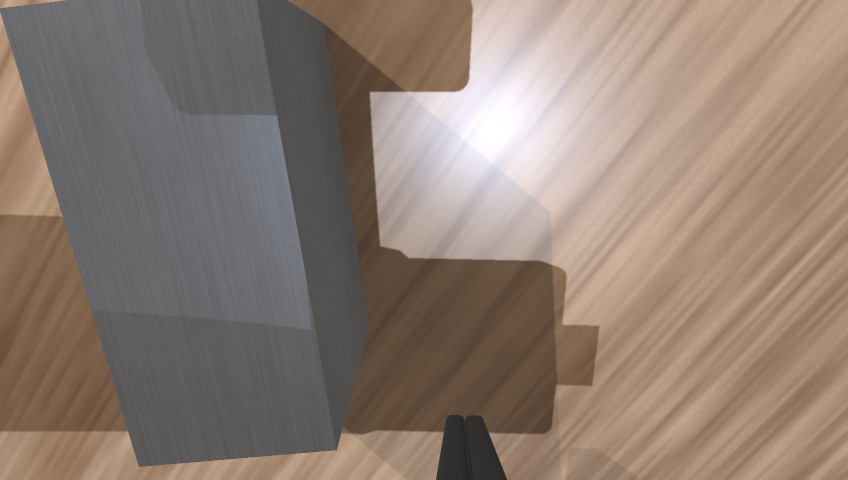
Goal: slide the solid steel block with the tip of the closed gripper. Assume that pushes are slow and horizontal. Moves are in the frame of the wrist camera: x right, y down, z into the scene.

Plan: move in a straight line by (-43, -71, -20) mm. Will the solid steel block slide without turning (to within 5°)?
No.

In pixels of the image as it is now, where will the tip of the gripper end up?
(260, 123)

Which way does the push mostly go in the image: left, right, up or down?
up

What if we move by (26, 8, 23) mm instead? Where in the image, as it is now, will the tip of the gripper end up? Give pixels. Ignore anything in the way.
(548, 434)

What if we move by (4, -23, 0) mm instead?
(481, 341)

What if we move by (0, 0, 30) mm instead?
(455, 399)

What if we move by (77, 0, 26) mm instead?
(722, 402)

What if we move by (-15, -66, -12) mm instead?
(400, 156)

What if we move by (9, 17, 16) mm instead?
(492, 476)

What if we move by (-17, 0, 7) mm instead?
(392, 427)
